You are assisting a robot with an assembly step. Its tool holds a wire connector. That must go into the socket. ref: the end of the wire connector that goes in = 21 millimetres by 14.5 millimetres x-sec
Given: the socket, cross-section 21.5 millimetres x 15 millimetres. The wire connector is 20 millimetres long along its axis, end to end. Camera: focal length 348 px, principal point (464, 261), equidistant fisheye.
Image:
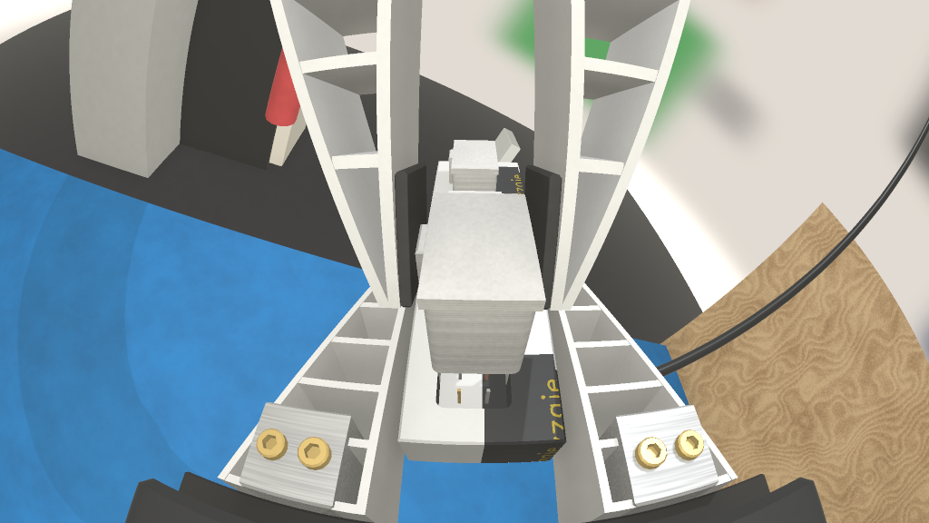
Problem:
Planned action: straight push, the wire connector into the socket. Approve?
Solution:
Yes. It's lined up and straight, so slide it straight in.
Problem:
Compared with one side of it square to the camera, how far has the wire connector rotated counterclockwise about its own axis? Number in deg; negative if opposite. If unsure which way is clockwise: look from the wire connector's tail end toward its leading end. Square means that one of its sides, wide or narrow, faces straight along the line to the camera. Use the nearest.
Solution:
3
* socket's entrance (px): (474, 361)
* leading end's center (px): (476, 322)
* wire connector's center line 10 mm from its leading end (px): (478, 284)
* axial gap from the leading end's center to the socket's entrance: 14.1 mm
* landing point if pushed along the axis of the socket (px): (474, 361)
